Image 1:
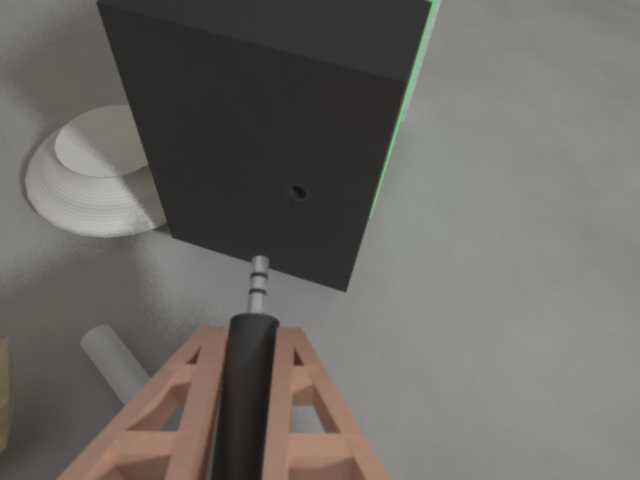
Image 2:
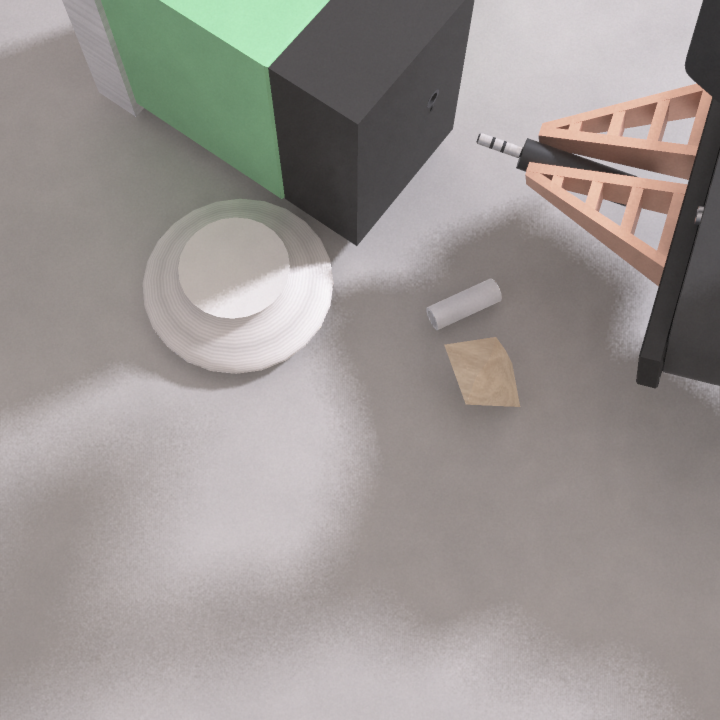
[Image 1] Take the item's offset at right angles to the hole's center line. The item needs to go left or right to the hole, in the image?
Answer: Right
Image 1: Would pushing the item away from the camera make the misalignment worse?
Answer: Yes
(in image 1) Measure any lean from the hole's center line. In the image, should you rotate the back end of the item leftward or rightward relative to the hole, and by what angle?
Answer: Leftward, 18°
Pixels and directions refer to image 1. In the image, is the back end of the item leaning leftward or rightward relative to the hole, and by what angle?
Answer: Rightward, 18°
